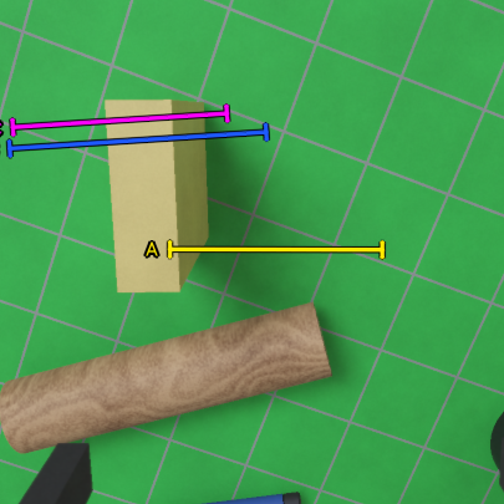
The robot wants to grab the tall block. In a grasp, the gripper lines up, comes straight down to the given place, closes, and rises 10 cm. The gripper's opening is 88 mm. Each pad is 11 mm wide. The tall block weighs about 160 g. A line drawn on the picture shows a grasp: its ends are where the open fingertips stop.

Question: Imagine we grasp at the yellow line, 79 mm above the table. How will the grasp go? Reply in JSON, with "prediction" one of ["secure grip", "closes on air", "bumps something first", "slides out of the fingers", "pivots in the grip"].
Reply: {"prediction": "bumps something first"}
